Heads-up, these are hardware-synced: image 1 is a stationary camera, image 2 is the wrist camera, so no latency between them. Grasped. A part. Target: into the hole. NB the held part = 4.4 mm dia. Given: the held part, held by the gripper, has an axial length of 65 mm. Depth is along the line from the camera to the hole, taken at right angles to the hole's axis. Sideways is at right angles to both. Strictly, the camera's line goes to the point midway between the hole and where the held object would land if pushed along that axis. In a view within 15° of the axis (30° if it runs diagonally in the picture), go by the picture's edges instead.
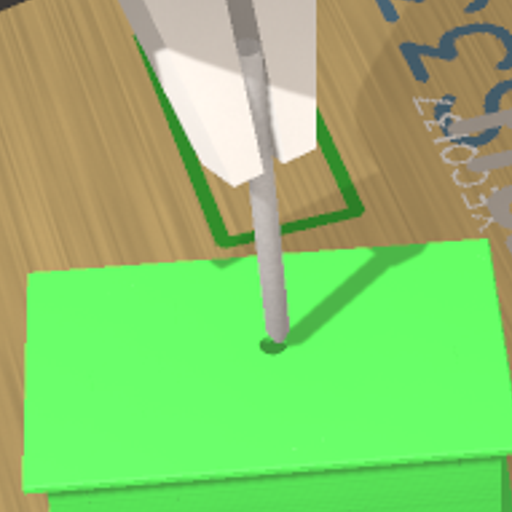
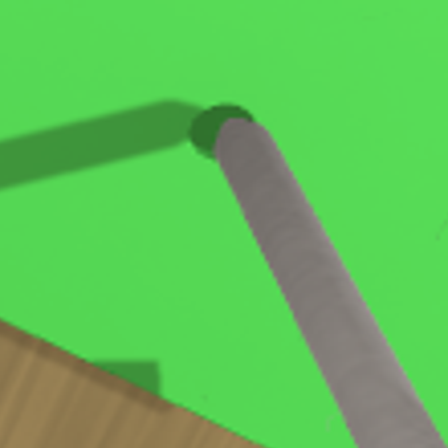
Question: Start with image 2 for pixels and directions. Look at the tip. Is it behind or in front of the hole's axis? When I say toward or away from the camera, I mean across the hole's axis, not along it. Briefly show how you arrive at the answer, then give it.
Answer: Image 2: tip at [234, 129], hole at [222, 133]
Image 1: tip at [279, 338], hole at [273, 344]
Let g be the gap along the axis, d the offset away from image 2's camera, and s the offset to the right in image 2
s ≈ 1.0 mm
In image 2 it looks 0.1 mm out along the axis: 0.55 g + 0.83 d - 0.01 s = 0.1
In image 1 it looks 1.1 mm across the axis (right is positive): -0.85 d - 0.52 s = 1.1
Solving: g = 3.1 mm, d = -1.9 mm
So: In front
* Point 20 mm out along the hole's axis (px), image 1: [264, 264]
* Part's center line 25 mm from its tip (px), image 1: [267, 236]
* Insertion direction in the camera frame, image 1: [0.00, 0.57, 0.82]
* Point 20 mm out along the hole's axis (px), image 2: [296, 278]
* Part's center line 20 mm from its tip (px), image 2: [312, 278]
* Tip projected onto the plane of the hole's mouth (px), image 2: [224, 110]
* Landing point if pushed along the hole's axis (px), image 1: [280, 350]
